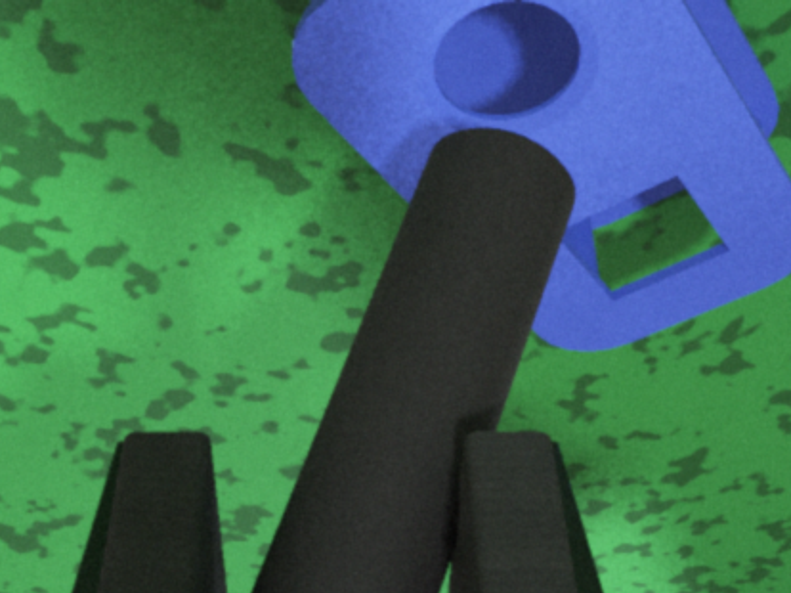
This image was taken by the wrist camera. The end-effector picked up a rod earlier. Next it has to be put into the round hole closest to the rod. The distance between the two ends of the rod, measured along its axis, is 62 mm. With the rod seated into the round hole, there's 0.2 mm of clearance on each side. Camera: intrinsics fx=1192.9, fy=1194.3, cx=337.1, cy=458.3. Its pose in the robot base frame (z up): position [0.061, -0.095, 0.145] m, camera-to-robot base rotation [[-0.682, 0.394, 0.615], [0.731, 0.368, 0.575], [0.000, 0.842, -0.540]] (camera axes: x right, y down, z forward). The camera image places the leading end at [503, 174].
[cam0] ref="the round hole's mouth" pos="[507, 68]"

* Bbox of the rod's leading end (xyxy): [439, 127, 569, 217]
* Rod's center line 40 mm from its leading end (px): [359, 556]
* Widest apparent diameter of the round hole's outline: 149 px
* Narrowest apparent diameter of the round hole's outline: 117 px
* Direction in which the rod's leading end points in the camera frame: [0.35, -0.87, 0.35]
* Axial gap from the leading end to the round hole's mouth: 14.1 mm
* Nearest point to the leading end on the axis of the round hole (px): [519, 169]
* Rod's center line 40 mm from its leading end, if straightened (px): [543, 550]
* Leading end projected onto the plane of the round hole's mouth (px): [493, 74]
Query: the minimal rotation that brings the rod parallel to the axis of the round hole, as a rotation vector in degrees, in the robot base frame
[-8, -21, 0]
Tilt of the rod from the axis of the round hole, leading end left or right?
Right
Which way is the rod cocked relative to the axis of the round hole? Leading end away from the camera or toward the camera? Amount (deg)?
Toward, 6°
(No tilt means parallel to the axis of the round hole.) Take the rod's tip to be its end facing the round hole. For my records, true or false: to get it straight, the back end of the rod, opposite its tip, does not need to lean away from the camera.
True
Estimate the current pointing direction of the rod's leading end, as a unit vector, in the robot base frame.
[-0.36, 0.13, -0.92]
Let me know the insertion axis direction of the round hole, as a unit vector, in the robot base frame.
[0.00, 0.00, -1.00]
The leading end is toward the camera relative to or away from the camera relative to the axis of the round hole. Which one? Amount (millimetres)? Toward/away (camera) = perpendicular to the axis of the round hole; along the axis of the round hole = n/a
Away, 0.4 mm
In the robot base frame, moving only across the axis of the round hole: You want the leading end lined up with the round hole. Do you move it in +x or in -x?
-x
